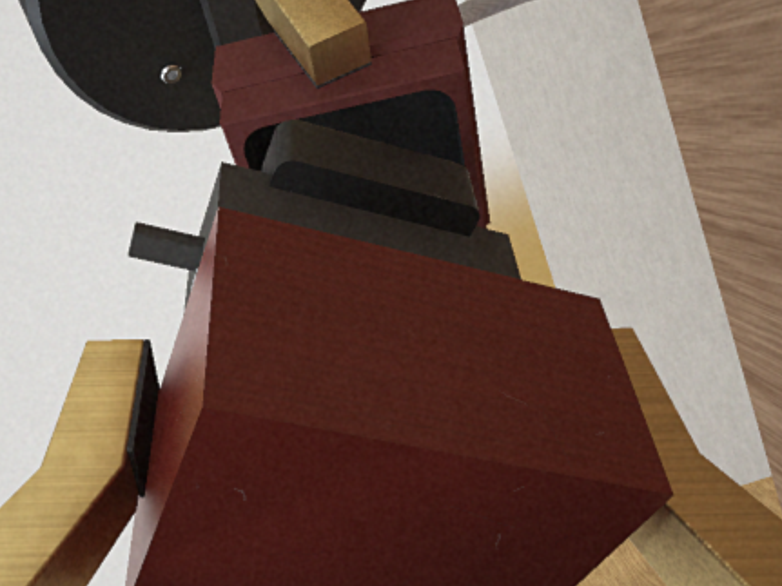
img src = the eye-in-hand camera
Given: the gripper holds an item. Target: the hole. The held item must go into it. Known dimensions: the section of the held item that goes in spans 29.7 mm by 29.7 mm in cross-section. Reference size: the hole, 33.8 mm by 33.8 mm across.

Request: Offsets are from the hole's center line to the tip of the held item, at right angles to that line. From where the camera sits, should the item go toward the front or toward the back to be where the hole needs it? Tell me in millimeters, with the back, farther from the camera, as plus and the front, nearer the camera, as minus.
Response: +4.0 mm

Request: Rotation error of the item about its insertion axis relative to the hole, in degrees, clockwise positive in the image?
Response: +32

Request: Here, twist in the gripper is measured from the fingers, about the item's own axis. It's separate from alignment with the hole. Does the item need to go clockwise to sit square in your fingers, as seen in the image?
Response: No

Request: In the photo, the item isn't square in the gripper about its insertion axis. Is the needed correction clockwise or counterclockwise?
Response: Counterclockwise

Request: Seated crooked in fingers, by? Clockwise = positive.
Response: +19°

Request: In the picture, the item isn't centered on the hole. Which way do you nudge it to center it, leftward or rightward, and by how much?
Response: Rightward, 3.5 mm

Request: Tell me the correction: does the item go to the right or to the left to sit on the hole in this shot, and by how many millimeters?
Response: To the right, 3.5 millimeters

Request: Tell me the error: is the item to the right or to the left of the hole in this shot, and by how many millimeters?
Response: To the left, 3.5 millimeters
